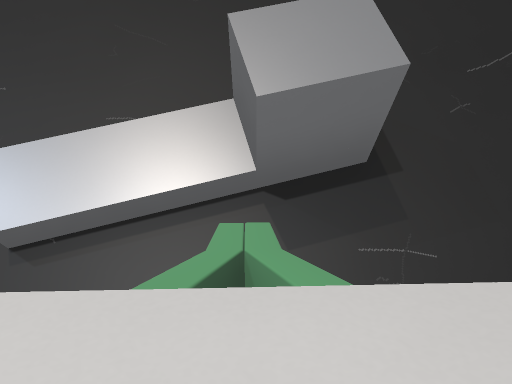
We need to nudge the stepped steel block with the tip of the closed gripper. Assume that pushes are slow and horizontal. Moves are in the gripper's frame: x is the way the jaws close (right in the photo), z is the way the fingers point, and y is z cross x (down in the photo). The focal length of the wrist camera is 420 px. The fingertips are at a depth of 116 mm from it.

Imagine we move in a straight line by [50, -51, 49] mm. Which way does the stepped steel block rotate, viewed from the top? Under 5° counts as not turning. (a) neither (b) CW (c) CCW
c

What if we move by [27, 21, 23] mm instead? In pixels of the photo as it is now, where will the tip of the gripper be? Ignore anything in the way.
[326, 282]

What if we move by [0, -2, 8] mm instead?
[245, 240]

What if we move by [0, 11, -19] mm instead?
[245, 334]

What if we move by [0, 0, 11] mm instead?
[245, 243]

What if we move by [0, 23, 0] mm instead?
[247, 332]

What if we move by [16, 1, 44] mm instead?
[290, 210]
